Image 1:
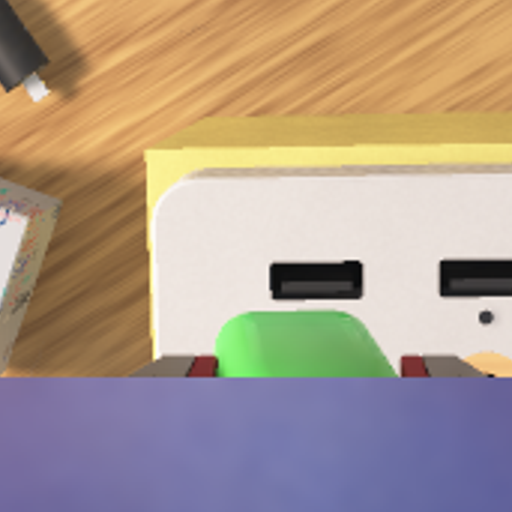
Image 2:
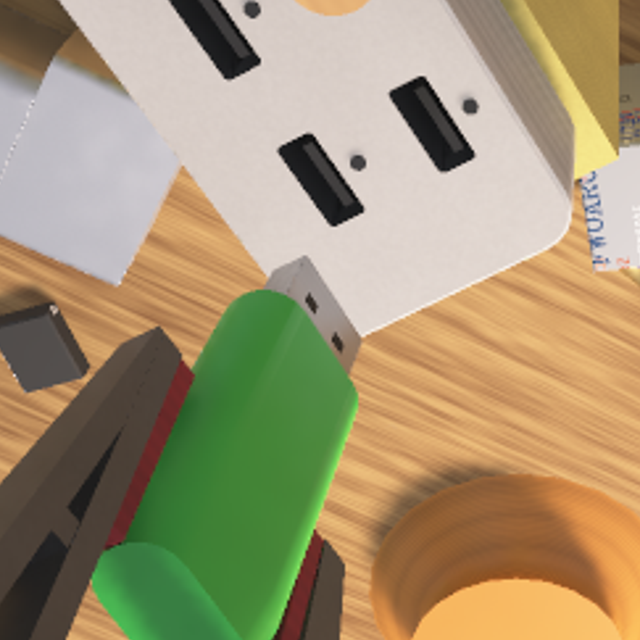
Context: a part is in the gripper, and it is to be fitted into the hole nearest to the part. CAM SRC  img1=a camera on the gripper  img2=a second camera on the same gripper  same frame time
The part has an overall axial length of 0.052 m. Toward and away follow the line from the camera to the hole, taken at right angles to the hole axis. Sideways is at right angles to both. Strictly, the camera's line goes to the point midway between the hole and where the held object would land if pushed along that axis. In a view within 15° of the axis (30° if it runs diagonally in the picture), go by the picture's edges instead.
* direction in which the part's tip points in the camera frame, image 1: [-0.08, -0.16, 0.98]
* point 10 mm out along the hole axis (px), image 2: [306, 219]
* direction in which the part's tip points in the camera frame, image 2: [0.01, -0.38, 0.92]
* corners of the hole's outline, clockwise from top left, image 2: [274, 149], [310, 131], [367, 211], [331, 228]
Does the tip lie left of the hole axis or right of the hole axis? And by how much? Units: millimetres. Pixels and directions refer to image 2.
right, 4 mm
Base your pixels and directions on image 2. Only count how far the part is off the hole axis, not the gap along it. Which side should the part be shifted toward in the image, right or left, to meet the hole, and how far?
Left, 4 mm
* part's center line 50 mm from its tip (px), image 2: [177, 607]
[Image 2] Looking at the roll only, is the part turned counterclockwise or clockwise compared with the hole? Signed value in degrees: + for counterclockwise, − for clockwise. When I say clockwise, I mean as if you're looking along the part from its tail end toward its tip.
-1
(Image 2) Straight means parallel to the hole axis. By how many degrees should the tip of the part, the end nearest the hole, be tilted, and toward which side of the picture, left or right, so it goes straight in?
4° to the left
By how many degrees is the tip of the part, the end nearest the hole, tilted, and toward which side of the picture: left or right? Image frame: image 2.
4° to the right
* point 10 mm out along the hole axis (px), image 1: [316, 290]
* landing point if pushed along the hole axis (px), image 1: [291, 301]
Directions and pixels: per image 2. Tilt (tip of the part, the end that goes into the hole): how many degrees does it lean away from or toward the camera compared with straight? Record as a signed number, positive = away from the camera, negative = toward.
3°
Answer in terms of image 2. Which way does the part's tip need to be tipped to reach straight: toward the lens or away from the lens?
Toward the lens, by 3°.
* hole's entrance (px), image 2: [321, 180]
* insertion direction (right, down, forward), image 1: [0.00, -0.16, 0.99]
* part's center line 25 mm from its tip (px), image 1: [300, 369]
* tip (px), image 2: [318, 305]
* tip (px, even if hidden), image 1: [287, 333]
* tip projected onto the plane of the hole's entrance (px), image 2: [355, 192]
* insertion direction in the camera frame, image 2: [-0.03, -0.44, 0.90]
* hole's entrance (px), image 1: [316, 280]
